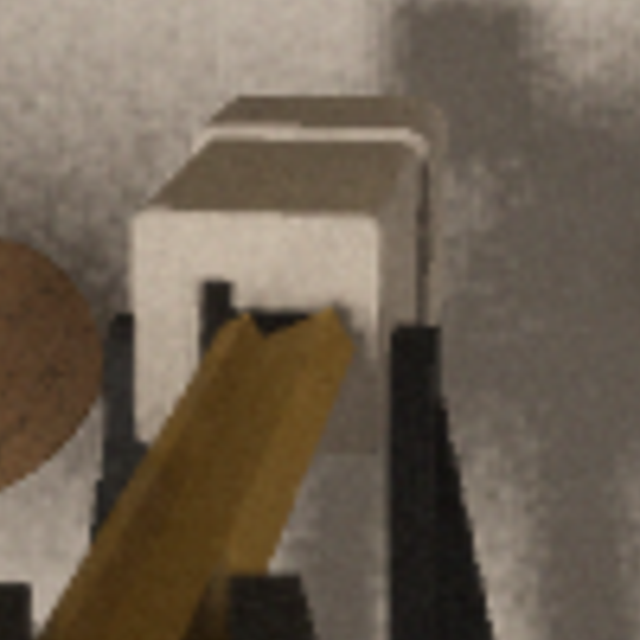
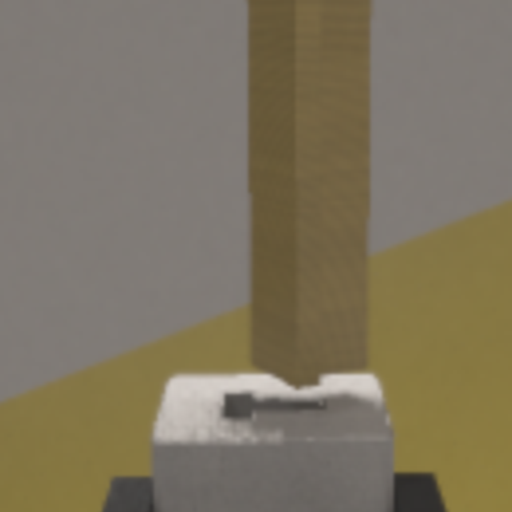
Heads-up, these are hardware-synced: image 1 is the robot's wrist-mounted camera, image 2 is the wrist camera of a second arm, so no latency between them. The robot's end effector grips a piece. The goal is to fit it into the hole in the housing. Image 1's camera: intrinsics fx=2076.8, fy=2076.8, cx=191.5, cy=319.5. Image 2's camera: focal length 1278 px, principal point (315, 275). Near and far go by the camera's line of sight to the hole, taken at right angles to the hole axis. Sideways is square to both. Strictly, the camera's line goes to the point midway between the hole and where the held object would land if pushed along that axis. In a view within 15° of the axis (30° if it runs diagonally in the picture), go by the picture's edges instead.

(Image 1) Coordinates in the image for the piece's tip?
(295, 349)

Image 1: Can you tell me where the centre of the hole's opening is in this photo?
(254, 335)

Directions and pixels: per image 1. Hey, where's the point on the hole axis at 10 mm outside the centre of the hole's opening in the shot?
(236, 365)

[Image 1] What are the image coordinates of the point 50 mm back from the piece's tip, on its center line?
(194, 562)

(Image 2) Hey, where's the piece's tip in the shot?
(315, 370)

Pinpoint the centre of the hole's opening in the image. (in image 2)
(273, 403)

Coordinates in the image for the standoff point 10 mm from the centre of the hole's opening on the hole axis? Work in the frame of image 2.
(272, 314)

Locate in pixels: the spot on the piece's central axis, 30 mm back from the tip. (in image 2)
(315, 95)

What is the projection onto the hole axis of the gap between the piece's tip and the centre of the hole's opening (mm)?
3.8 mm

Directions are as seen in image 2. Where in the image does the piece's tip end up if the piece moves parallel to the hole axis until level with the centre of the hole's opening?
(315, 403)

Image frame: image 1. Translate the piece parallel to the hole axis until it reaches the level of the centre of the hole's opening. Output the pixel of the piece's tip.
(301, 338)

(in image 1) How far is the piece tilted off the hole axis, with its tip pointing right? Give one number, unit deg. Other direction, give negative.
-1

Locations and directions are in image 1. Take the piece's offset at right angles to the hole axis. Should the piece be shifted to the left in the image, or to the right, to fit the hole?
It should be shifted to the left.

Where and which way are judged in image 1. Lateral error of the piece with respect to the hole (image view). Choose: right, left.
Right

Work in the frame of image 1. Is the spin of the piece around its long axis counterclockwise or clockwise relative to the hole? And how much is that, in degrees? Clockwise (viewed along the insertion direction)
Counterclockwise, 28°

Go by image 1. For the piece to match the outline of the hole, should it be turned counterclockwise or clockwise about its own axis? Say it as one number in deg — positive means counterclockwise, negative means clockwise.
-28
